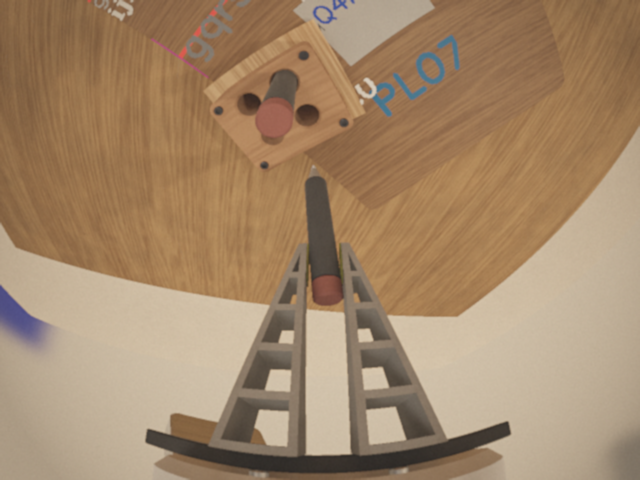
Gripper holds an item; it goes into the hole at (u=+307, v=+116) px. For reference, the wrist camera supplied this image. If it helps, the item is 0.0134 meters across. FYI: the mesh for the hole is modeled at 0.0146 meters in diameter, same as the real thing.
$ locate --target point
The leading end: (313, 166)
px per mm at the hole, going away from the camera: 1.6
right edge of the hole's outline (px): (319, 115)
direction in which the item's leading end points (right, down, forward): [-0.10, -0.80, 0.60]
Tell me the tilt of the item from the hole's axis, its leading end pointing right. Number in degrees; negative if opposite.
-1
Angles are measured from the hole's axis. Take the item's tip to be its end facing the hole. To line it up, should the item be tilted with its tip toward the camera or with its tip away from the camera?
Tilt it 4° with its tip away from the camera.
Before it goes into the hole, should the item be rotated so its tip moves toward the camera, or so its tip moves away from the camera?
It should be rotated so its tip moves away from the camera.
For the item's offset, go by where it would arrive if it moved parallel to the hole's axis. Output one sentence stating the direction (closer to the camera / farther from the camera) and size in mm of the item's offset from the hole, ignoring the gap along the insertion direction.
The item is 34.4 mm farther from the camera.
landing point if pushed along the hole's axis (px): (313, 164)
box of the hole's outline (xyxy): [294, 104, 319, 127]
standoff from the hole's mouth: 1.6 mm
